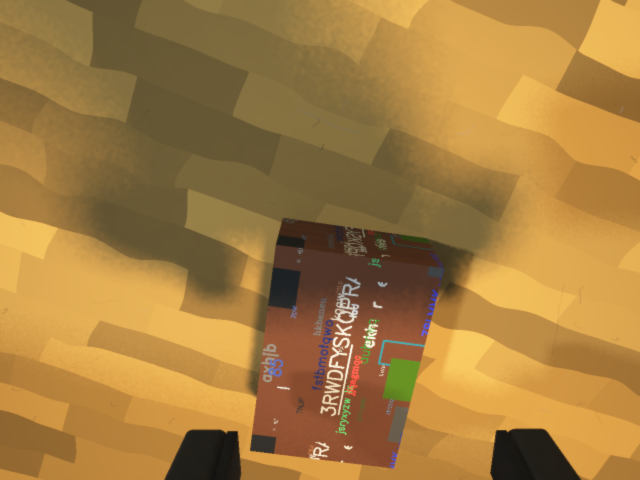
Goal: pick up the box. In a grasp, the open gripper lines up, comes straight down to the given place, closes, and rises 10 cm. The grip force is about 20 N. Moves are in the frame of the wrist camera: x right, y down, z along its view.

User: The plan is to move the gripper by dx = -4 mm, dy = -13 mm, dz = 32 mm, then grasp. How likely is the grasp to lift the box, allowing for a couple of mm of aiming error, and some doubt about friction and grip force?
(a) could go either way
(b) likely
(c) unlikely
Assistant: a

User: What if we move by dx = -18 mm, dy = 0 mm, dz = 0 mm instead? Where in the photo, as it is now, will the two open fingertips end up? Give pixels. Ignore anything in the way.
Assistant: [157, 451] and [409, 450]
